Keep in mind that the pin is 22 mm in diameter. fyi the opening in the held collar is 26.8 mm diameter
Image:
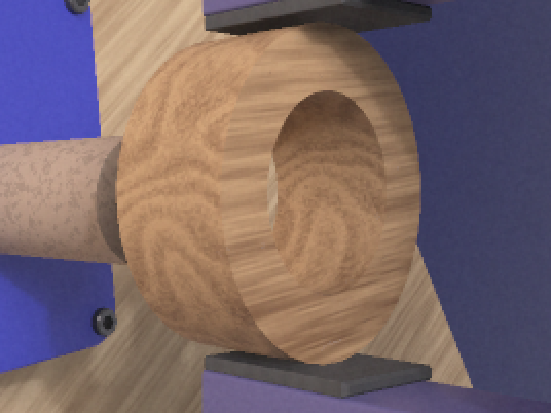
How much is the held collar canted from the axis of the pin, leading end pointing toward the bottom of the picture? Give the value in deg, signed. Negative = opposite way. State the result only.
0
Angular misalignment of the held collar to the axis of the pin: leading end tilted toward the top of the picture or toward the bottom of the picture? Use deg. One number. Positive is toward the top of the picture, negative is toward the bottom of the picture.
0
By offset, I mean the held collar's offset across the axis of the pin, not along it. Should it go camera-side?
No.
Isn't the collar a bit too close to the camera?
Yes
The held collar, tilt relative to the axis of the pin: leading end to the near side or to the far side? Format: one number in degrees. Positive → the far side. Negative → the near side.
0
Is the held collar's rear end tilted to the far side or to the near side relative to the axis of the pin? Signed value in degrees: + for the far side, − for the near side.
0
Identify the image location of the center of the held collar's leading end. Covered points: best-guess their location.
(221, 193)
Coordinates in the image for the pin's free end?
(143, 200)
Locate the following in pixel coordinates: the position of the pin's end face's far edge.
(187, 200)
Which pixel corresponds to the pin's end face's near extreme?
(95, 200)
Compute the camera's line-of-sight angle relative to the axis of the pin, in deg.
49°
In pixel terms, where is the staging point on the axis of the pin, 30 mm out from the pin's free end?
(322, 201)
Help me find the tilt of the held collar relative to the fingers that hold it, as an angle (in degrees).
0°
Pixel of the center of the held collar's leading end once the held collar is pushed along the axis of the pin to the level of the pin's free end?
(132, 193)
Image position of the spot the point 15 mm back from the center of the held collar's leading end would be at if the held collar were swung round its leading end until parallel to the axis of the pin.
(322, 193)
